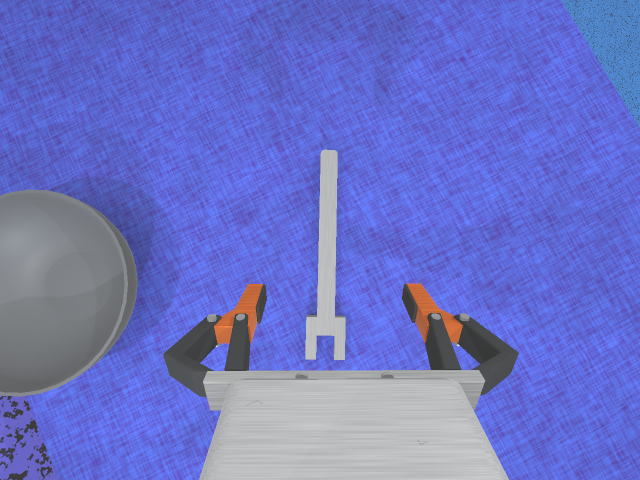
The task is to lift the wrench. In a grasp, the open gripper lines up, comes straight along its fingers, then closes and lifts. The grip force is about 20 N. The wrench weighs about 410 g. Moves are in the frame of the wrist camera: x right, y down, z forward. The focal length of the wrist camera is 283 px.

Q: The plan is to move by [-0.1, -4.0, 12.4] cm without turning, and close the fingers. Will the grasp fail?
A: No

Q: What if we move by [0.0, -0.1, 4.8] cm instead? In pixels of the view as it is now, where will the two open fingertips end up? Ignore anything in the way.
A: [277, 279] and [385, 279]

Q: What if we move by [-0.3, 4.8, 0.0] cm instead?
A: [261, 365] and [397, 364]
